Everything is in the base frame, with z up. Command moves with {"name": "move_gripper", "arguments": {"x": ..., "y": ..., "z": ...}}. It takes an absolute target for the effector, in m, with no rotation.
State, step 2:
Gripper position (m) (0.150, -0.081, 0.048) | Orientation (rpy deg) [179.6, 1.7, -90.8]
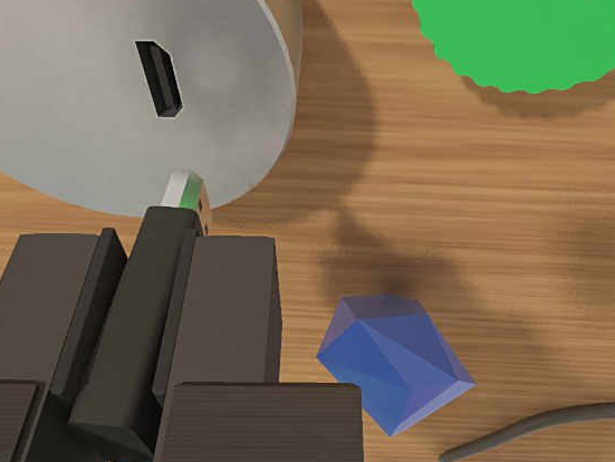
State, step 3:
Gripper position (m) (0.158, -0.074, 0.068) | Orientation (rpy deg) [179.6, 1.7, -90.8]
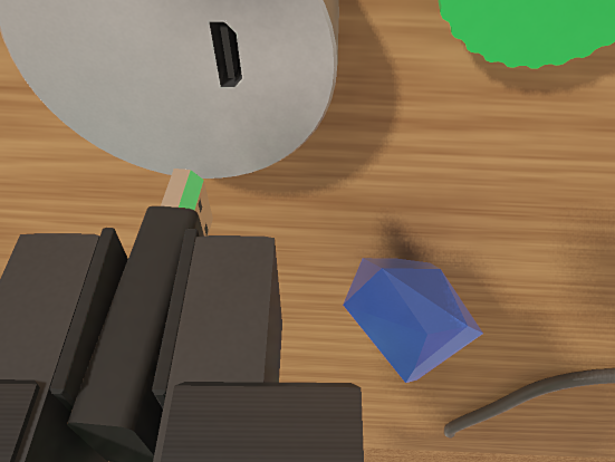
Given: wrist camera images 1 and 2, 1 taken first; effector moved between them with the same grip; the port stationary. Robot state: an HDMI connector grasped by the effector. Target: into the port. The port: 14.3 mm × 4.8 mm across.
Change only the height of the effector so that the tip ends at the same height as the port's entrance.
{"name": "move_gripper", "arguments": {"x": 0.158, "y": -0.074, "z": 0.036}}
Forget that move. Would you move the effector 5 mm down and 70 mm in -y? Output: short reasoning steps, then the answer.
Now at (0.158, -0.074, 0.068)
Move by (0.000, -0.070, -0.005)
x: 0.158 + 0.000 = 0.158
y: -0.074 - 0.070 = -0.144
z: 0.068 - 0.005 = 0.063
So: {"name": "move_gripper", "arguments": {"x": 0.158, "y": -0.144, "z": 0.063}}
